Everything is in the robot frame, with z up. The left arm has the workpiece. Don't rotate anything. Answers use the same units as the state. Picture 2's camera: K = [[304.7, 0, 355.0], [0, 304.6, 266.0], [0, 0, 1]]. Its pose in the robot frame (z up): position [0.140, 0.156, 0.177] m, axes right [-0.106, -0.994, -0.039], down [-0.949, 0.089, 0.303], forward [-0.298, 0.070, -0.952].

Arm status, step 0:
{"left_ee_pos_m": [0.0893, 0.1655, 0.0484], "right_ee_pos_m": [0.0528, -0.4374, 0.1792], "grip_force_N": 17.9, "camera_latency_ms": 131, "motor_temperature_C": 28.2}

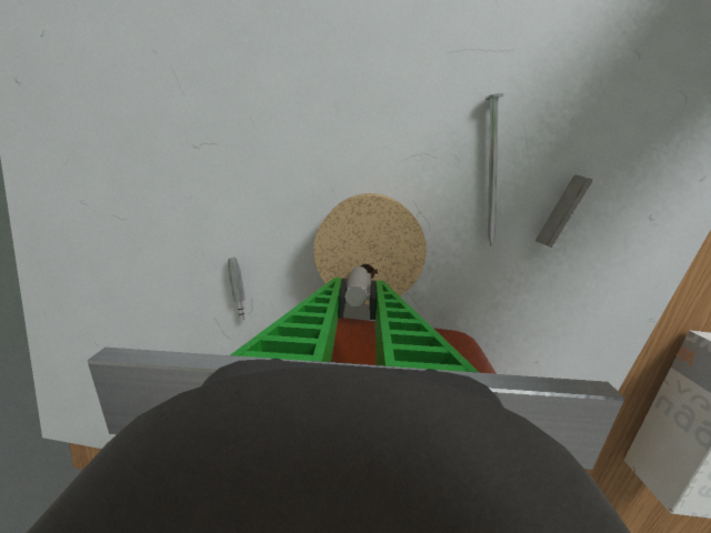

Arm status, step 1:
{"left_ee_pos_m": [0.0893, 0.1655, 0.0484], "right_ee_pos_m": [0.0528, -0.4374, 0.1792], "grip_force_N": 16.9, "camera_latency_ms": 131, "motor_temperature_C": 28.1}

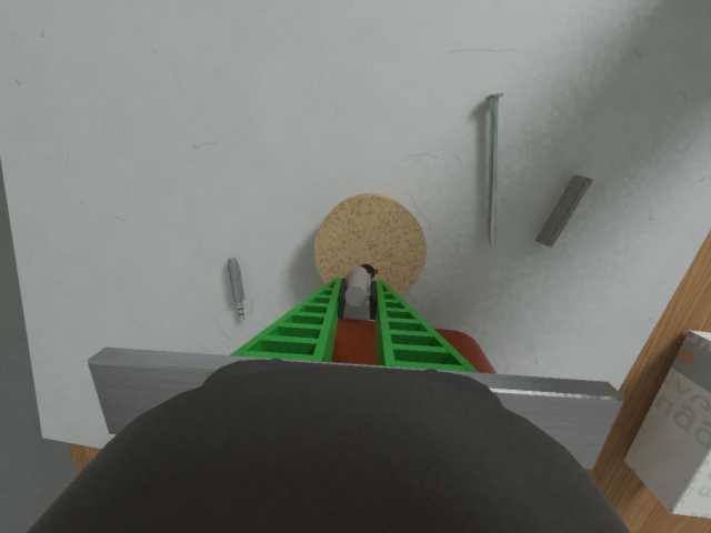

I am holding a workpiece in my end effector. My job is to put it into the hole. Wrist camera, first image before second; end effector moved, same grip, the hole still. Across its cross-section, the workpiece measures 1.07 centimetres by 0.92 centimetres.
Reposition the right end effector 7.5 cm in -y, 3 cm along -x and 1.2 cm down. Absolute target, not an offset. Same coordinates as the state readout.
[0.0228, -0.5124, 0.1672]
